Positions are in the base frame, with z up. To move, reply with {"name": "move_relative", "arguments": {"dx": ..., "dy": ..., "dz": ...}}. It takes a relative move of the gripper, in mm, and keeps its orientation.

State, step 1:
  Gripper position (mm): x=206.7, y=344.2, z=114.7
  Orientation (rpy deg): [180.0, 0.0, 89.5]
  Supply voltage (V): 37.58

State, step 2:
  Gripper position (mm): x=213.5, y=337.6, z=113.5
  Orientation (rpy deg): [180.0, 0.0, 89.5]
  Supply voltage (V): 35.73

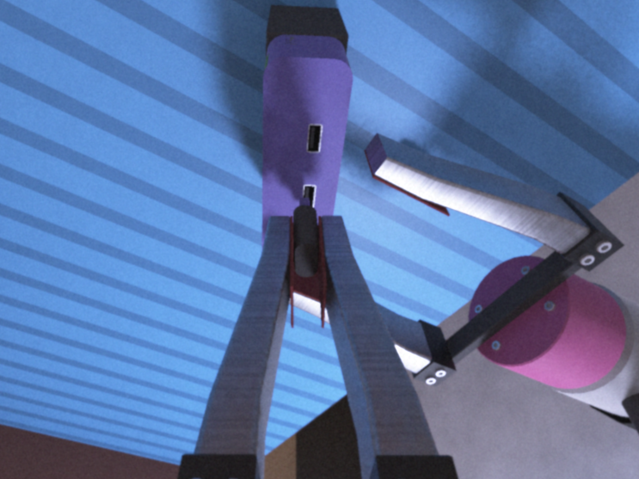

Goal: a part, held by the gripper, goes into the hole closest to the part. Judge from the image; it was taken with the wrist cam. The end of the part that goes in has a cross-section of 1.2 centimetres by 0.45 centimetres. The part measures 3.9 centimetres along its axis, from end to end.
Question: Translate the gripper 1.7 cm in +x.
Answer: {"name": "move_relative", "arguments": {"dx": 17.0, "dy": 0.0, "dz": 0.0}}
